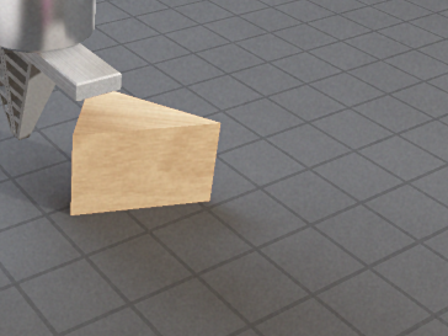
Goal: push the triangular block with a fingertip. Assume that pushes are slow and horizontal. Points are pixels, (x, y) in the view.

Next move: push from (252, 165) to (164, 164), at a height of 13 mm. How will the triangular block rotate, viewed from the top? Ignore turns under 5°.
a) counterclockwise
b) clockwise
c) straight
b
